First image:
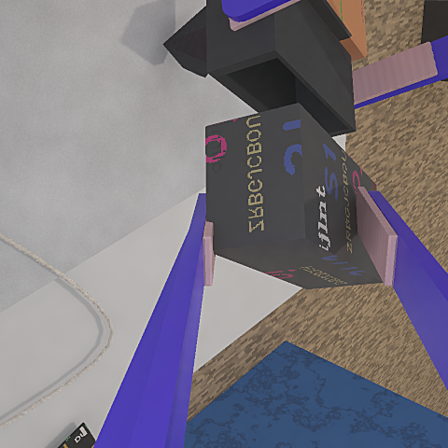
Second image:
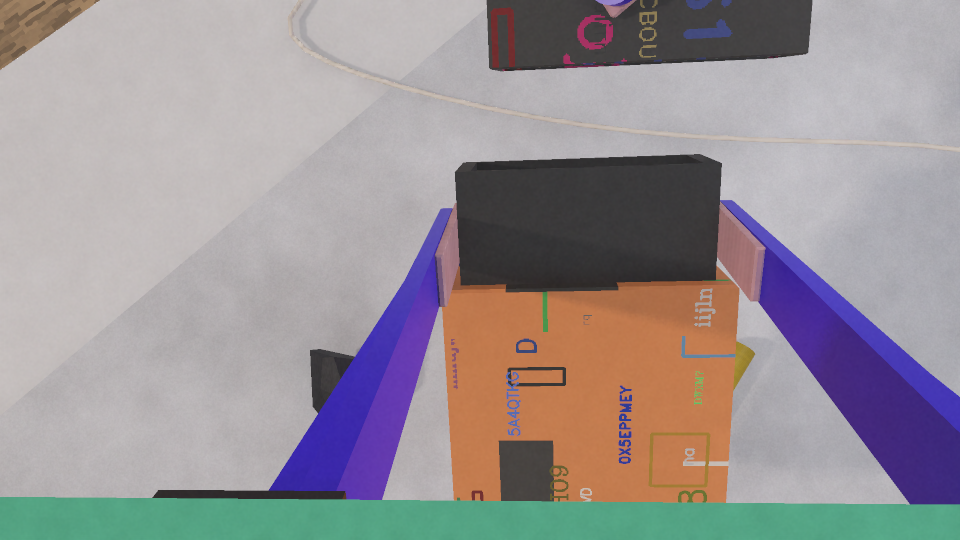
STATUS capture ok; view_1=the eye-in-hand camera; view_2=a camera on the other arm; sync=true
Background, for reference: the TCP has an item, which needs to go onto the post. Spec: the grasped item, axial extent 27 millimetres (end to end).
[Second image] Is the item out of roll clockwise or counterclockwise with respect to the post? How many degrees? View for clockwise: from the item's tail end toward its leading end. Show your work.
Across its leading end, its midline runs from (494, 70) to (789, 56)
Matched to the post, that would run from (494, 70) to (786, 56)
So it's rolled about 3° clockwise
Answer: Clockwise, 3°
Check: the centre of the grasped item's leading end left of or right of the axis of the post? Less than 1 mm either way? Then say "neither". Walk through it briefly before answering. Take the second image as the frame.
Leading end at (637, 63), post at (582, 162)
Gap along the axis ≈ 19.9 mm
Pushed straight on, it lands at (635, 164)
Its miss has a component of 53.0 px right
Scale that way ≈ 4.82 px/mm
Offset = 53.0 / 4.82 = 11.0 mm
Answer: Right
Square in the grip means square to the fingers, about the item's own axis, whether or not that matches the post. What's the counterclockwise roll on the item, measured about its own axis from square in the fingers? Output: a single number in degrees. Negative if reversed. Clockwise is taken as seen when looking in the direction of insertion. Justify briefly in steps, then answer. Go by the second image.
Across its leading end, its midline runs from (494, 70) to (789, 56)
Square in the fingers, that would run from (513, 71) to (794, 54)
So it's rolled about 26° counterclockwise
Answer: 26
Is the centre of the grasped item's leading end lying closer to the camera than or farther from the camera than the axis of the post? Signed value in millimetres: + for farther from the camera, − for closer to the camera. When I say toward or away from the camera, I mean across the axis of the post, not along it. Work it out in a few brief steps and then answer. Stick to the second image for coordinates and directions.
The second image: leading end at (637, 63), post at (582, 162)
The first image: leading end at (301, 158), post at (289, 105)
Let g be the gap along the axis, d the offset away from the second image's camera, and s the offset to the right in the second image
s ≈ 11.0 mm
In the second image it looks 19.0 mm out along the axis: 0.99 g + 0.11 d = 19.0
In the first image it looks 2.4 mm across the axis (right is positive): -0.95 d - 0.3 s = 2.4
Solving: g = 19.9 mm, d = -6.0 mm
Answer: -6.0
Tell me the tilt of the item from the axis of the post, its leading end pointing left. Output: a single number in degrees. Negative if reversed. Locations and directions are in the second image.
0
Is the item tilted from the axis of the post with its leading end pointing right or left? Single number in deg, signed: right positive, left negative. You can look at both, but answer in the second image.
0
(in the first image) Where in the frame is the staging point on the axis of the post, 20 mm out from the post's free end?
(292, 176)
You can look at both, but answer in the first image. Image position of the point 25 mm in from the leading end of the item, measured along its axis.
(306, 259)
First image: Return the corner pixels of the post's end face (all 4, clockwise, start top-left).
(206, 72), (275, 50), (356, 131), (299, 144)
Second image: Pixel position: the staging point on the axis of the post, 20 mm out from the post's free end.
(582, 66)
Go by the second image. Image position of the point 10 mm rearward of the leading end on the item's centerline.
(638, 9)
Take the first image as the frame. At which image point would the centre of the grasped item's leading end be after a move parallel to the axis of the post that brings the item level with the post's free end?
(297, 82)
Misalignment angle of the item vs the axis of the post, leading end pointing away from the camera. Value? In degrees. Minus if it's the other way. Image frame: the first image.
0
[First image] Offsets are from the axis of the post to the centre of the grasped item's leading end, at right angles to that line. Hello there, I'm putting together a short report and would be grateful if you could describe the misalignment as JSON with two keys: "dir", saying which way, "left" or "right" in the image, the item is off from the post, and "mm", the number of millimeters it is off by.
{"dir": "right", "mm": 2.5}
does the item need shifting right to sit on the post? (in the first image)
no
